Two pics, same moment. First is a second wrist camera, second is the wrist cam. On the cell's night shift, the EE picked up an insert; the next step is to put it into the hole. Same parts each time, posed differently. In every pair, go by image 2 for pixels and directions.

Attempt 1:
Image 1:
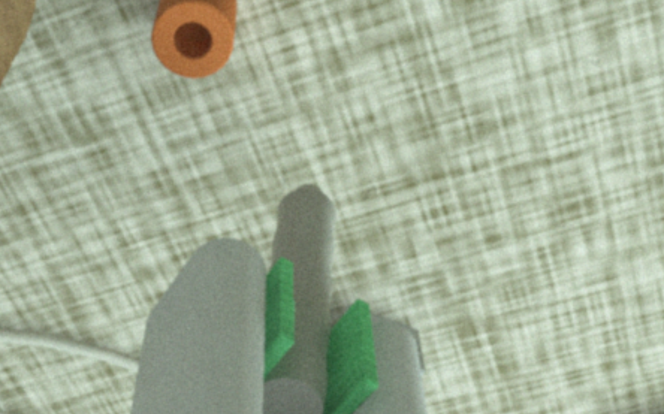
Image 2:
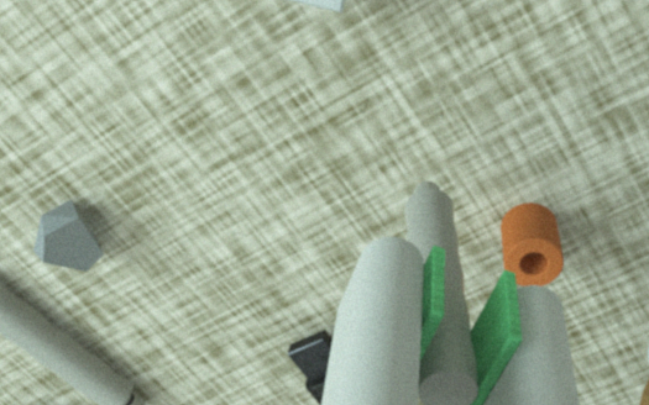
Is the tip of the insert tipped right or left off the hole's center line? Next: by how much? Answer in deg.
4° left
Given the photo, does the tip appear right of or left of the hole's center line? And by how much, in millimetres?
23.7 mm left
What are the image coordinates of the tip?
(427, 189)
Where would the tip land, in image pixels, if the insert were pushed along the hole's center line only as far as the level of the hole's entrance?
(427, 178)

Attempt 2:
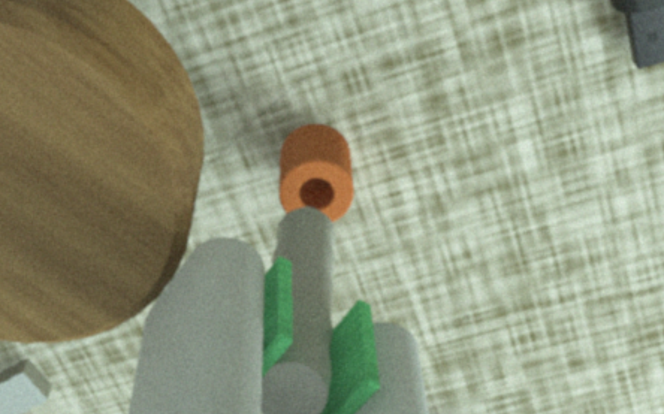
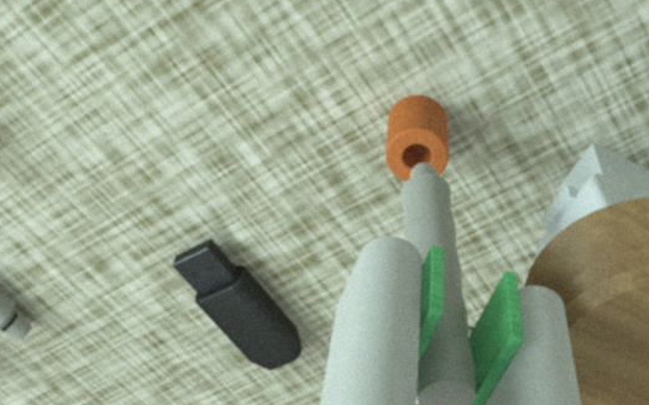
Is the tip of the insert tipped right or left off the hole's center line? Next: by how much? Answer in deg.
4° left
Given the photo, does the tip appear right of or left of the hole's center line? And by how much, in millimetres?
1.4 mm right
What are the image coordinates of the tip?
(423, 171)
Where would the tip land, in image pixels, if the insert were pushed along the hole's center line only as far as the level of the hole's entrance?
(423, 152)

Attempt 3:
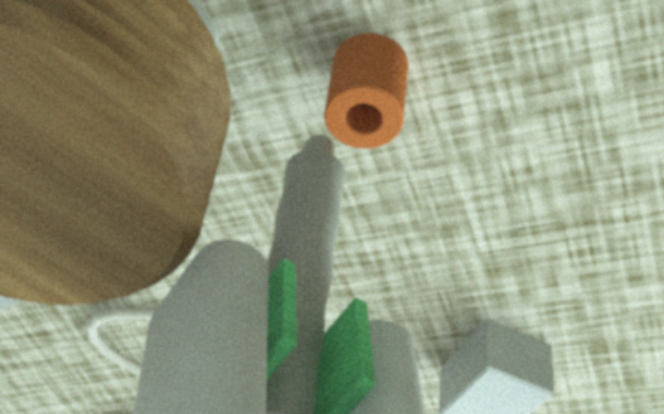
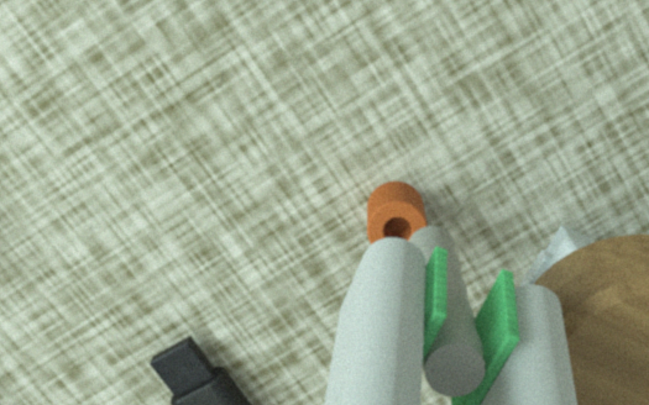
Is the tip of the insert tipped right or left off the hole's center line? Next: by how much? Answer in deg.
0°
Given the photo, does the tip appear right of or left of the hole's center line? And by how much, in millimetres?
7.0 mm right
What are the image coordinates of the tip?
(428, 236)
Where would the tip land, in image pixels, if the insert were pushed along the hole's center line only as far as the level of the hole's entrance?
(426, 224)

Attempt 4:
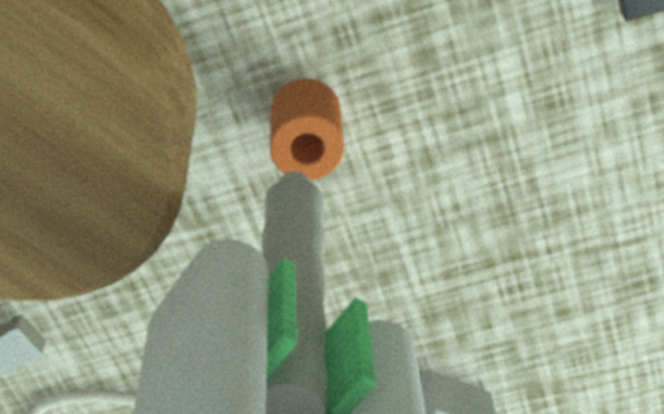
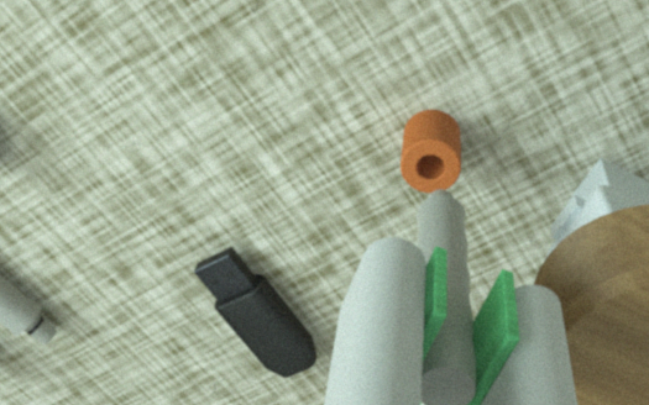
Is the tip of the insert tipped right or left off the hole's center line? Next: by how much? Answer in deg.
1° left
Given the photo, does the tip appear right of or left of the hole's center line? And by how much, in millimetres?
2.5 mm right
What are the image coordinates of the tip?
(440, 198)
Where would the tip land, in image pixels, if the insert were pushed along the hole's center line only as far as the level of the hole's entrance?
(441, 168)

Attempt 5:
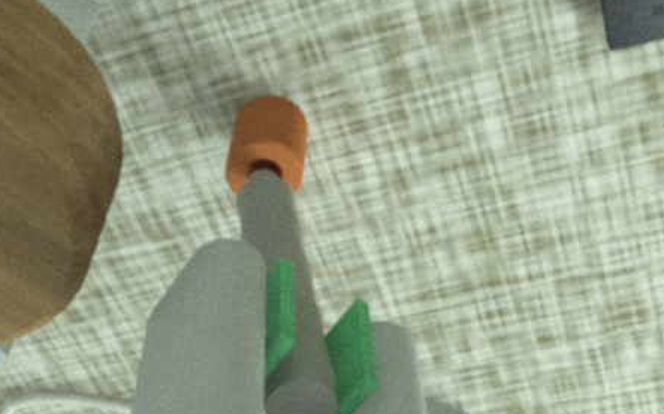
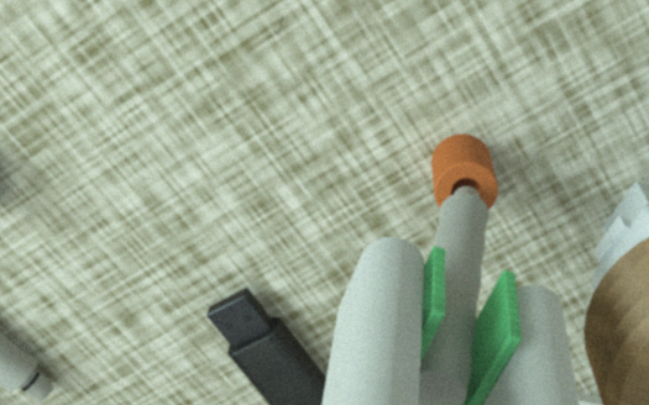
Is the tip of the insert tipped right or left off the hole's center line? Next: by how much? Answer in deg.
10° right
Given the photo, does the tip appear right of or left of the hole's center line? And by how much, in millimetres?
0.1 mm right
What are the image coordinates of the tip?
(467, 195)
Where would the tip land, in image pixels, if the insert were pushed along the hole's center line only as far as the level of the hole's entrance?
(466, 191)
